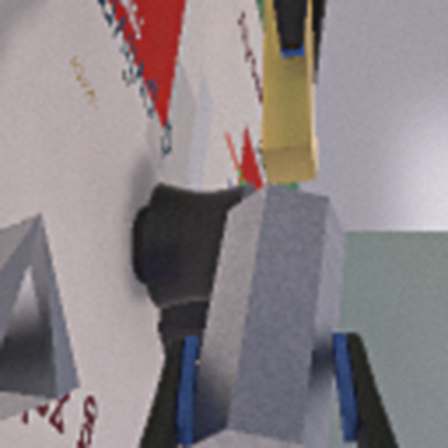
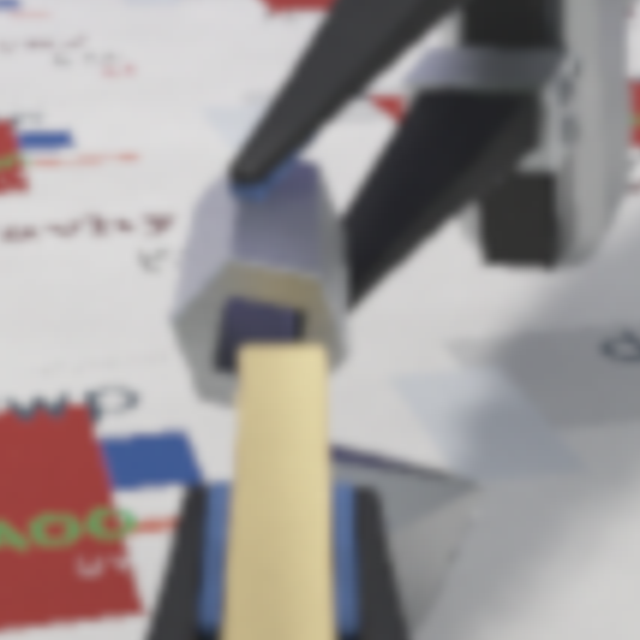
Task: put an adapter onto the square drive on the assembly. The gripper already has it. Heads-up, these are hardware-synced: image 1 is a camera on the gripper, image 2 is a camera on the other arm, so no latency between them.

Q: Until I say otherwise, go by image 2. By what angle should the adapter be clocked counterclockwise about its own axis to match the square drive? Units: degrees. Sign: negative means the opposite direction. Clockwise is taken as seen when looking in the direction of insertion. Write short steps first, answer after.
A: Across its leading end, its midline runs from (173, 324) to (344, 357)
Matched to the square drive, that would run from (172, 338) to (346, 342)
So it's rolled about 11° counterclockwise
Answer: -11

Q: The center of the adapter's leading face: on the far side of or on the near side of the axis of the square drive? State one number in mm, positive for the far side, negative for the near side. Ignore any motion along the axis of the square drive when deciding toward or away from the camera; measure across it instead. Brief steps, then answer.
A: Image 2: leading end at (259, 340), square drive at (283, 384)
Image 1: leading end at (287, 222), square drive at (289, 165)
Let g be the gap along the axis, d the offset away from image 2's camera, and s the offset to the right in image 2
s ≈ -2.9 mm
In image 2 it looks 5.1 mm out along the axis: 0.5 g - 0.87 d - 0.01 s = 5.1
In image 1 it looks 10.4 mm out along the axis: 0.72 g + 0.1 d - 0.69 s = 10.4
Solving: g = 11.6 mm, d = 0.8 mm
Answer: 0.8

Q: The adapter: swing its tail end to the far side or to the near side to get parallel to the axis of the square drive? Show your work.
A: Leading end at (259, 340)
30 mm back along its center line: (266, 257)
If it were straight, that would be at (264, 234)
The difference has a component of 22.3 px to the far side
At about 6.75 px/mm, that's 22.3 / 6.75 = 3.3 mm
Its tail end leans asin(3.3 / 30) = 6° that way, so its leading end points to the near side
Answer: Near side
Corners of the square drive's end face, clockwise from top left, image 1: (260, 150), (311, 144), (317, 180), (268, 185)
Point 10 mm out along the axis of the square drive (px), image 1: (289, 205)
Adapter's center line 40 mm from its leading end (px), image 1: (259, 419)
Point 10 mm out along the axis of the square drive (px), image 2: (284, 341)
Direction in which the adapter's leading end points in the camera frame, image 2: [-0.02, 0.32, -0.95]
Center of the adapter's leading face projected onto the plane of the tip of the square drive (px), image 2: (256, 390)
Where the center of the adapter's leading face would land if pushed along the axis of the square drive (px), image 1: (287, 176)

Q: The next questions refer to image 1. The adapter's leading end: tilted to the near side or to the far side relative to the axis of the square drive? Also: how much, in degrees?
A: 0°

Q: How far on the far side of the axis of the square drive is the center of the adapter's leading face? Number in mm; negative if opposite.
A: 3.0

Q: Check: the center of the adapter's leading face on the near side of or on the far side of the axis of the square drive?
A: Far side
